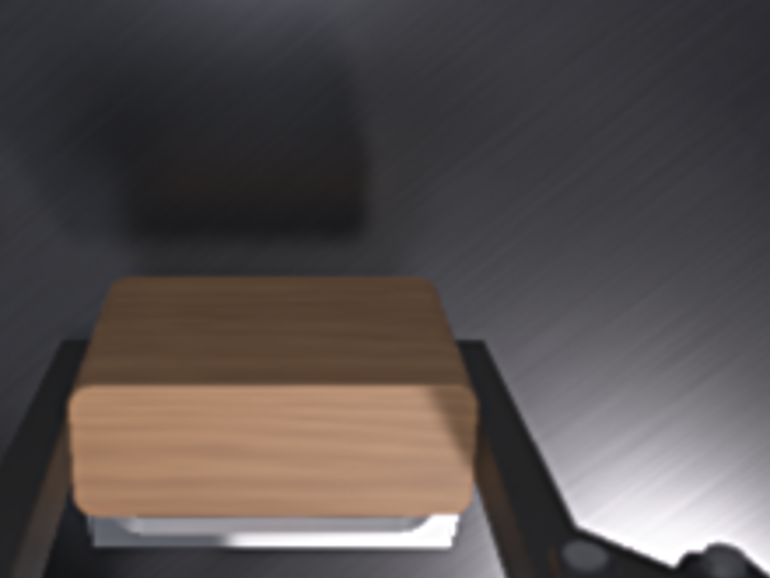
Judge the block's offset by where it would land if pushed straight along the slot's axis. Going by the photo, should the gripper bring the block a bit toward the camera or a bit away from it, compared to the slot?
A bit away from the camera, 34.0 mm.
